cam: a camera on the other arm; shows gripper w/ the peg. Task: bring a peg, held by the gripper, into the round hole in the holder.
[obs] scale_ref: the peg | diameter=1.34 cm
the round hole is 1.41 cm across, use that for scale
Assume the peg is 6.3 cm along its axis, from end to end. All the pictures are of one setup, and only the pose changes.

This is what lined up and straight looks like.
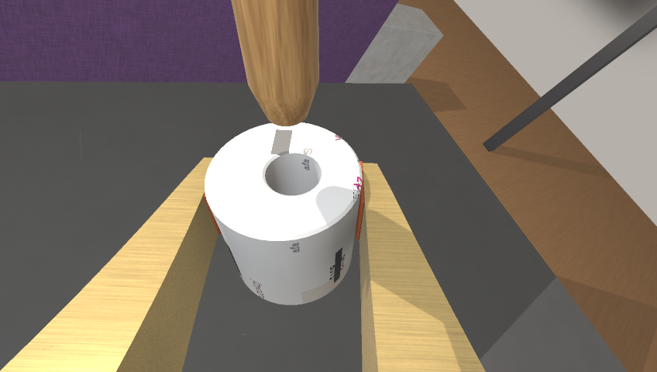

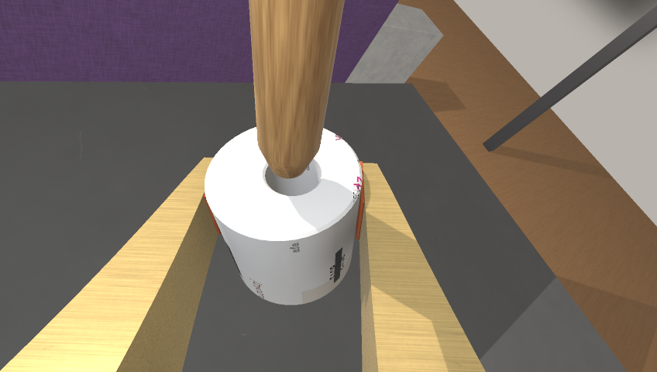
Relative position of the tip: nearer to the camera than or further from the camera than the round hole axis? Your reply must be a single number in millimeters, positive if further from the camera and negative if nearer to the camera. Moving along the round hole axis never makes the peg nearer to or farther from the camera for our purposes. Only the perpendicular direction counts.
-2
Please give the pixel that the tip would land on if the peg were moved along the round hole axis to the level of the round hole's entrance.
(289, 178)
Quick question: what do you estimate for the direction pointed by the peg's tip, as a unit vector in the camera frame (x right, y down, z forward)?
[-0.13, 0.56, 0.82]

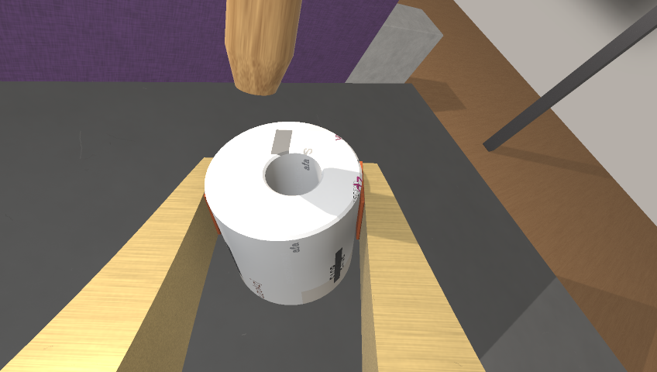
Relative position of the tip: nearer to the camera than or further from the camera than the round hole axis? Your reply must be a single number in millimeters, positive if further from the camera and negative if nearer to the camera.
+7
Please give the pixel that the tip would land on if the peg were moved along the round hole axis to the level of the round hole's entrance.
(268, 156)
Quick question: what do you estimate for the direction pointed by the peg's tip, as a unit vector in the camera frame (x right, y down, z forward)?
[-0.22, 0.80, 0.56]

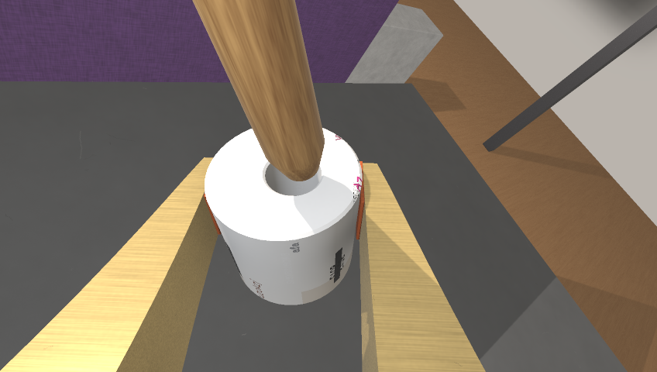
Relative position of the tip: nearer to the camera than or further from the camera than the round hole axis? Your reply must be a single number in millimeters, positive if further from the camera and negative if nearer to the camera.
-2
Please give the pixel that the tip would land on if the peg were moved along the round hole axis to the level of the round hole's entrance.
(302, 178)
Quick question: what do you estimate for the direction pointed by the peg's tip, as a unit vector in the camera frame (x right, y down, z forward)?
[0.13, 0.54, 0.83]
